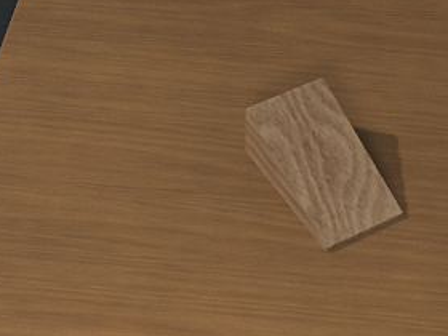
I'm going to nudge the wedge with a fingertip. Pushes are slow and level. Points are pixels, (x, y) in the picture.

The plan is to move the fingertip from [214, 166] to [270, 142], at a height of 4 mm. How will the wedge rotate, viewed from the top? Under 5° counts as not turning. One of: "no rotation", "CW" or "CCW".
CW
